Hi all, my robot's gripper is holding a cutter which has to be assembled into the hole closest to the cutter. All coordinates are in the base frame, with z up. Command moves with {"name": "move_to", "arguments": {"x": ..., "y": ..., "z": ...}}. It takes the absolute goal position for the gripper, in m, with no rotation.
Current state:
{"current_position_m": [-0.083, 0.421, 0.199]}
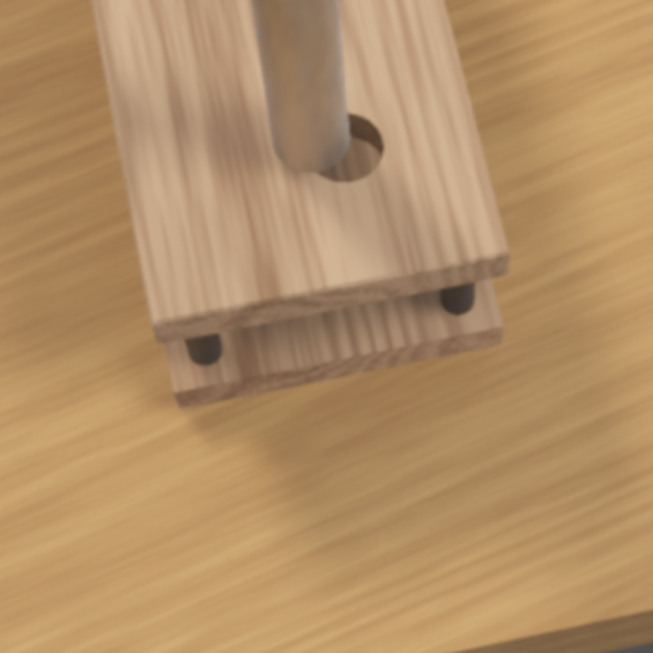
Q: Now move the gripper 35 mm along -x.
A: {"name": "move_to", "arguments": {"x": -0.118, "y": 0.421, "z": 0.199}}
